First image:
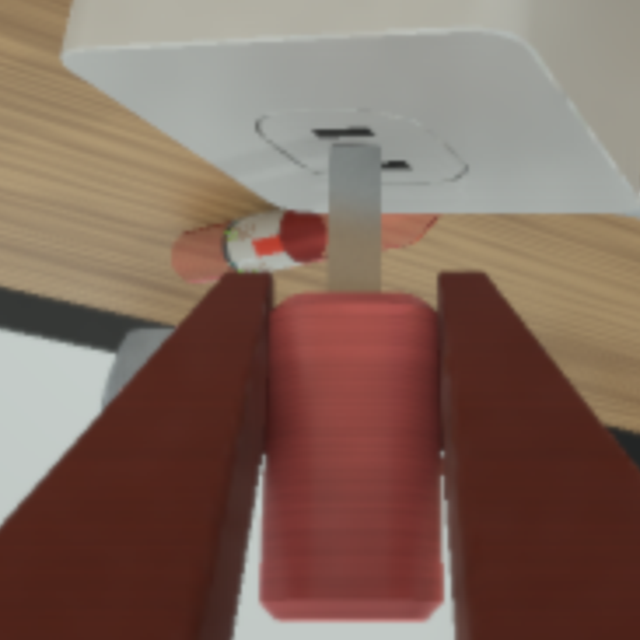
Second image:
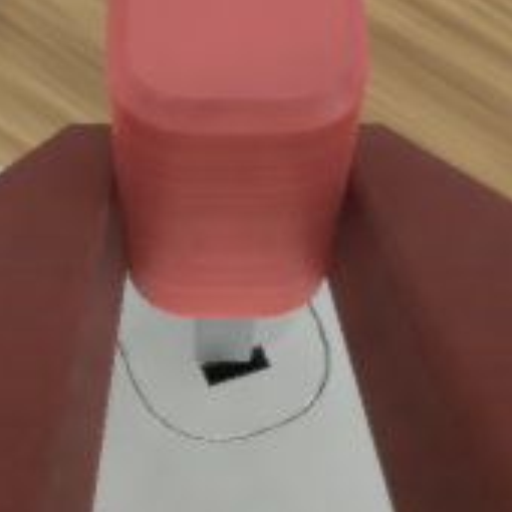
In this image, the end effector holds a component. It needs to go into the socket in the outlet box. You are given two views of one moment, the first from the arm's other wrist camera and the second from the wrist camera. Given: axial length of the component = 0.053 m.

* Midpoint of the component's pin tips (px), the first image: [356, 163]
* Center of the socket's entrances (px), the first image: [363, 149]
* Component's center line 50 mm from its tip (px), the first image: [352, 588]
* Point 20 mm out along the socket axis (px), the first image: [343, 305]
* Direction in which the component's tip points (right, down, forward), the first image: [0.00, -0.91, 0.42]
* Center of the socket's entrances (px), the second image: [214, 318]
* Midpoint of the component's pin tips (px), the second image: [221, 306]
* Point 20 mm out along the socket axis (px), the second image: [239, 229]
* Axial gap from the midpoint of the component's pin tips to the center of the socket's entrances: 0.17 cm
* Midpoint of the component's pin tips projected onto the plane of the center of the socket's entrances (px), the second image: [219, 313]
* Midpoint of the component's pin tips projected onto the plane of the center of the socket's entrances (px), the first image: [358, 151]
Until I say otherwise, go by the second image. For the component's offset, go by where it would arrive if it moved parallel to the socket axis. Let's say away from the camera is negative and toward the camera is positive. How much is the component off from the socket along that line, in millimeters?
-0.9 mm
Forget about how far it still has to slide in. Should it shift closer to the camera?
Yes
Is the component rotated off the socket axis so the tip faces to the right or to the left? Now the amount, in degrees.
Right, 5.8 deg
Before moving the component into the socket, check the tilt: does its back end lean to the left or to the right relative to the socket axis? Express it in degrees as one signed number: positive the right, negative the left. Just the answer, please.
-5.8
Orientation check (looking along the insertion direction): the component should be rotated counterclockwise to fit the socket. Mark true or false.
True
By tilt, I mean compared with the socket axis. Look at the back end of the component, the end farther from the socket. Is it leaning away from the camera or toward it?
Toward it
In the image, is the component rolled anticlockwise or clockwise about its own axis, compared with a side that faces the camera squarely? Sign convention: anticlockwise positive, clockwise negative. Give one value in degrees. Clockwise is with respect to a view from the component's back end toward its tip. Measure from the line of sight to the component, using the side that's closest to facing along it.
3.3
